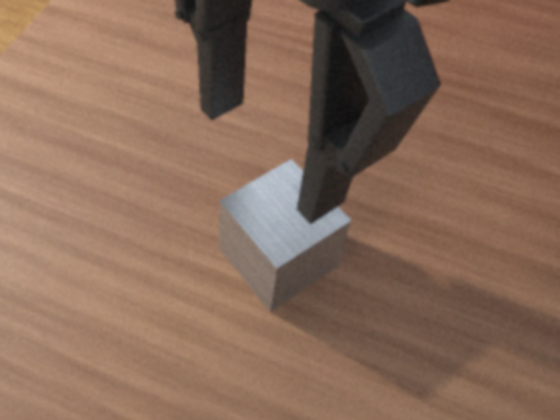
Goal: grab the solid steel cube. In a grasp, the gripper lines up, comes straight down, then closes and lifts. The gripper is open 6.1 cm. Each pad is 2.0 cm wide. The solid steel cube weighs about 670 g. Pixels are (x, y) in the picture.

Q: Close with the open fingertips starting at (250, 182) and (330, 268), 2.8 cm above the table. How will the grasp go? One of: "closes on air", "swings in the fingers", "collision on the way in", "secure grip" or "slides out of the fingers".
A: secure grip
